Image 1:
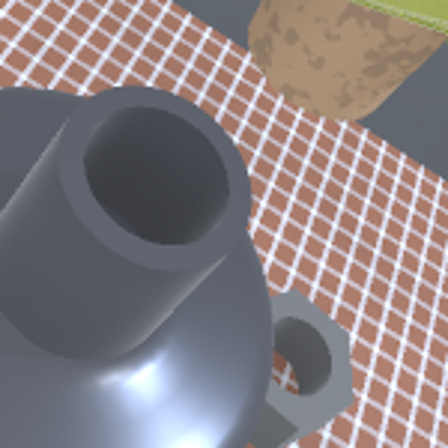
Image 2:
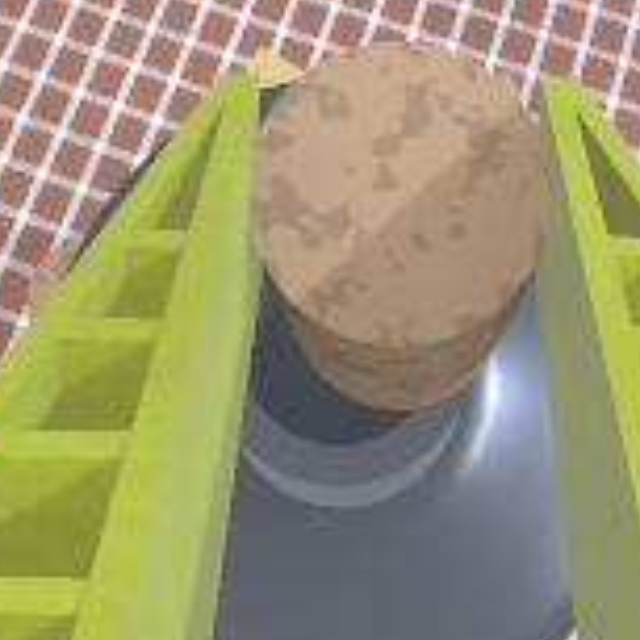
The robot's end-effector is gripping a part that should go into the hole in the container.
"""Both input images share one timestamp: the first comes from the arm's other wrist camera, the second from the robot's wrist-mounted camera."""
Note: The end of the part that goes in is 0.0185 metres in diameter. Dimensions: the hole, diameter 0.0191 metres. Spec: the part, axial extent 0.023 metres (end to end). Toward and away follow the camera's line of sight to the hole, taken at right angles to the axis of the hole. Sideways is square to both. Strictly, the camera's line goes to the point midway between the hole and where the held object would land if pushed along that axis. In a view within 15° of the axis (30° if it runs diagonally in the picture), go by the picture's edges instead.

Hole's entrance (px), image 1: x=159, y=173
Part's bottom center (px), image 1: x=315, y=61
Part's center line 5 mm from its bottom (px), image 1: x=338, y=30
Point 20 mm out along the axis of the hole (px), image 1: x=236, y=79
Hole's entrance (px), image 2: x=340, y=329
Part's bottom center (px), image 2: x=397, y=292
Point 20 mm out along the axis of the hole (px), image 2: x=336, y=286
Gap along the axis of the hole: 29 mm
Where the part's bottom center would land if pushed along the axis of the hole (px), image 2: x=392, y=353
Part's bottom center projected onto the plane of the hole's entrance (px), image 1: x=194, y=197
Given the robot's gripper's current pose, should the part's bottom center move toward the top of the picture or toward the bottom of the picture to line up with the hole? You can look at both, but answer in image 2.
Up
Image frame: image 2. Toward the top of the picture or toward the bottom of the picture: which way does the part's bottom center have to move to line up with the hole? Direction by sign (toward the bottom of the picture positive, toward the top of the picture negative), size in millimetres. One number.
-2
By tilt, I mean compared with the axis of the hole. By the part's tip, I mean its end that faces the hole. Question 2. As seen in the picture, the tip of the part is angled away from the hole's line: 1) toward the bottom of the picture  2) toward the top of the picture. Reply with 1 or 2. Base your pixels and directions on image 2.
1
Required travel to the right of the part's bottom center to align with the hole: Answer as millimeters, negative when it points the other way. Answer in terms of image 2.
-5
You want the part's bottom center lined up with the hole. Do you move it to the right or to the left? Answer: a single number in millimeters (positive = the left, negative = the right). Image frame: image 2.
5
